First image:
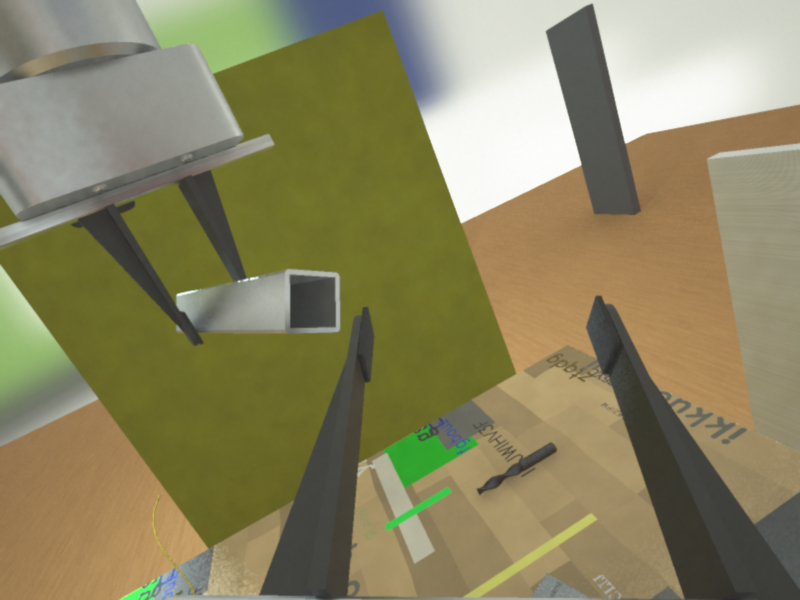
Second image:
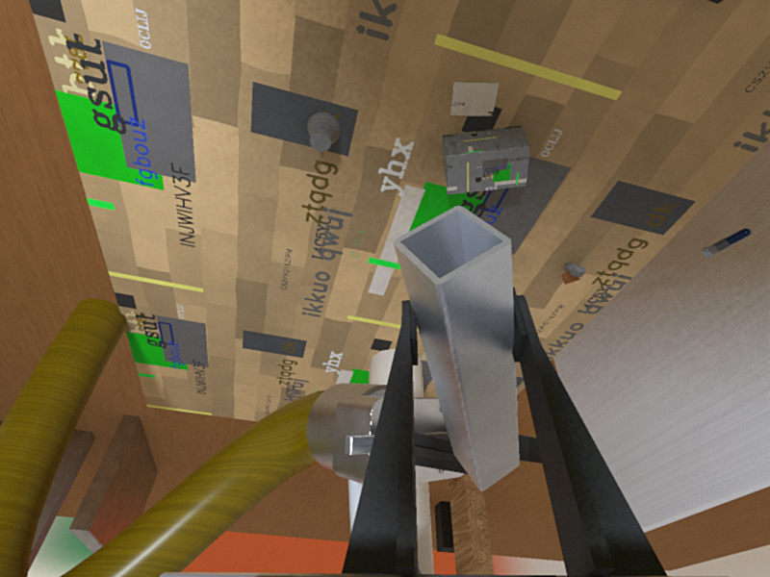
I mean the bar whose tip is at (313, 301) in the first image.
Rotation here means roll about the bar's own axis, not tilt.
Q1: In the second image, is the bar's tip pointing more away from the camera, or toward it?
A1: away
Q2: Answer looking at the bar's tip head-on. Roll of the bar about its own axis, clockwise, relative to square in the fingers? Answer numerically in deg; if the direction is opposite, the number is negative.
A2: 30
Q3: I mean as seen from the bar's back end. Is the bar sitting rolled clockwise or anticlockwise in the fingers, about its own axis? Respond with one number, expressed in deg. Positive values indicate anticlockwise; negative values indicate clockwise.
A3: 30
